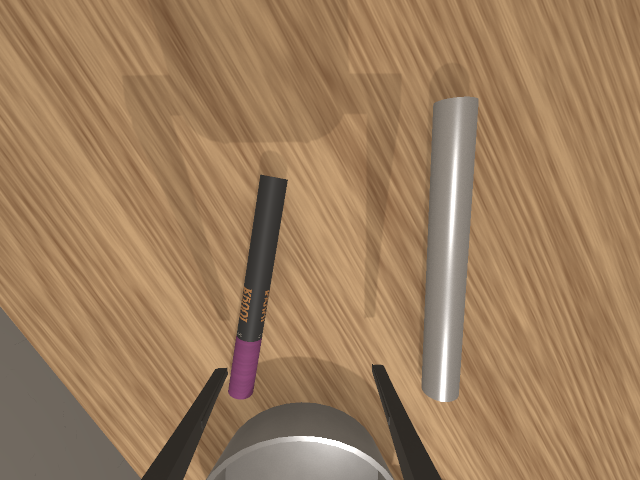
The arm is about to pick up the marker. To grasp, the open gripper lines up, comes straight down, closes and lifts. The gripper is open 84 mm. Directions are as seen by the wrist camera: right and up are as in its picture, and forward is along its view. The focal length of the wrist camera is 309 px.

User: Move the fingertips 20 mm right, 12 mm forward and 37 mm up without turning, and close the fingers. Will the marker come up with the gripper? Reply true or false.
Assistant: false

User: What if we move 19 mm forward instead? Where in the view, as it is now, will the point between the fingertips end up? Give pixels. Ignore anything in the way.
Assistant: (301, 356)

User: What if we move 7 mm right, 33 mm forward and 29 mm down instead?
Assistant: (313, 390)
